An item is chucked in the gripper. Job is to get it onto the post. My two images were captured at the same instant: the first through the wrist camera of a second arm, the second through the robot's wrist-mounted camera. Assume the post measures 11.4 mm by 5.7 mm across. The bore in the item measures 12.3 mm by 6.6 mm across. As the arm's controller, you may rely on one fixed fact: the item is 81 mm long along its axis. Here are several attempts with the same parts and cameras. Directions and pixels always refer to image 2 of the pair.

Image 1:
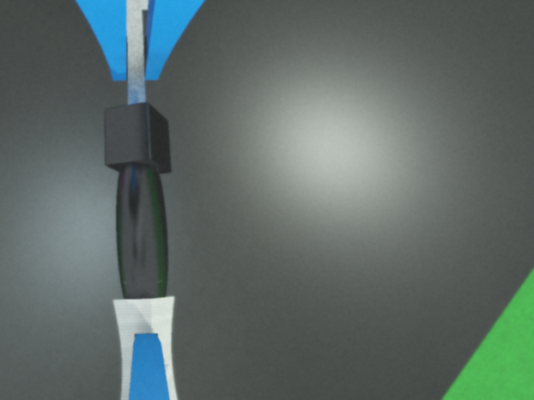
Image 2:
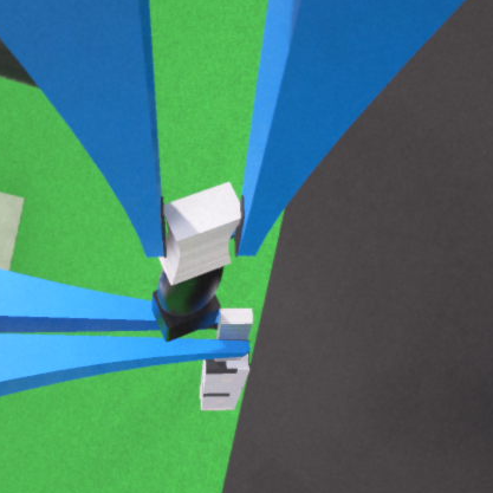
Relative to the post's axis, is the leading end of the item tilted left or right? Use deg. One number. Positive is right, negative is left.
-3.5
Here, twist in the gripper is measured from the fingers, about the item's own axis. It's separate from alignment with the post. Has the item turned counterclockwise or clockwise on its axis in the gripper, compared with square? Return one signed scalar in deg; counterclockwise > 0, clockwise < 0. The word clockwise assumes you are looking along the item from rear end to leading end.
22.6
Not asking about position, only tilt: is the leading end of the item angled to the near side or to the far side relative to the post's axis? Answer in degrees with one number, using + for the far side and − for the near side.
-1.1

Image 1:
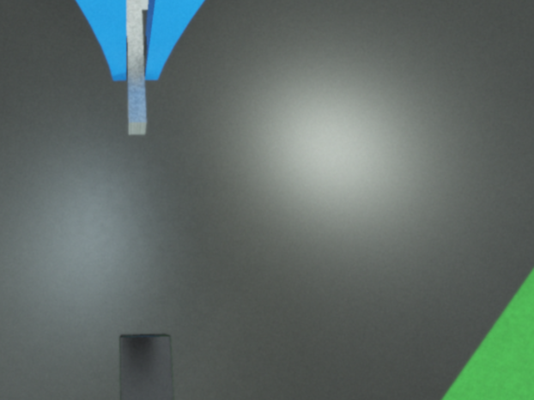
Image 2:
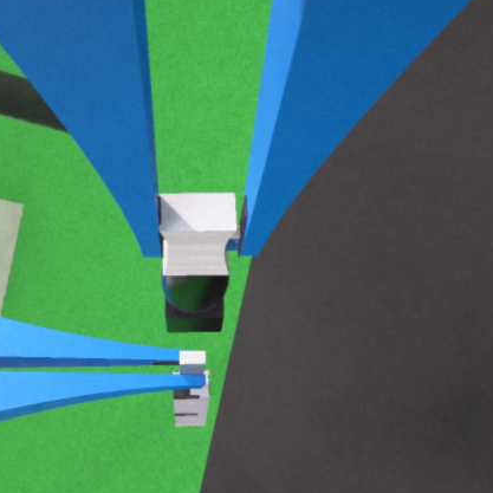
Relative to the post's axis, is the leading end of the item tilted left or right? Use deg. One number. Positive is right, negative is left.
0.0
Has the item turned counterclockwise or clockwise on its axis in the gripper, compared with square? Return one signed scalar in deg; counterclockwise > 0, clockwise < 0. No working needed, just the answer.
0.0
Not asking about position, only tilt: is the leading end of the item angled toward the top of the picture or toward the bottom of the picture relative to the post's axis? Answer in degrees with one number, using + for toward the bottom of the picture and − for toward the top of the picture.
0.0

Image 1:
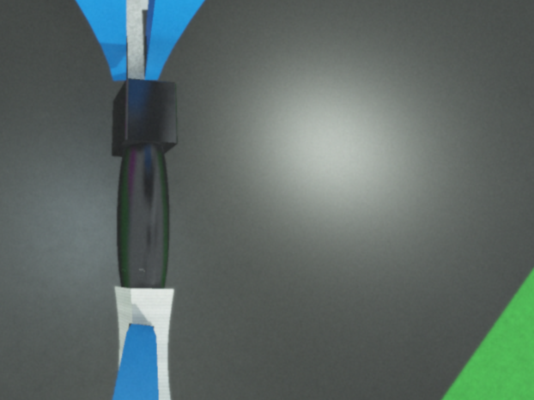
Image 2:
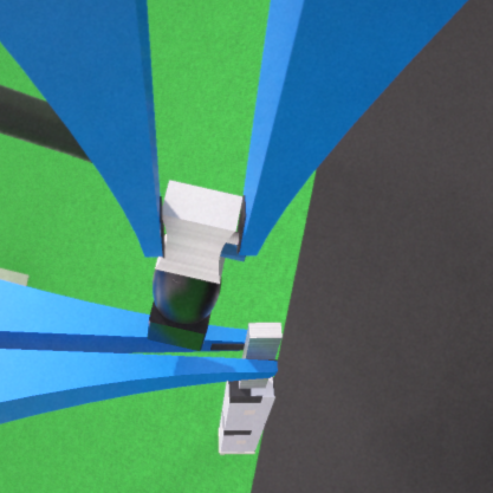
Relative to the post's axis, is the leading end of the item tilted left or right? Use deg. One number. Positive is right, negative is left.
-5.1
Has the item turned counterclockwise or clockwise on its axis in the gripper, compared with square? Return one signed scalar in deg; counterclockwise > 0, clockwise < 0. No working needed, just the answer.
-12.7
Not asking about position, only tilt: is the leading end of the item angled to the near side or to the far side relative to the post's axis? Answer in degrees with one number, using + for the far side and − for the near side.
1.3
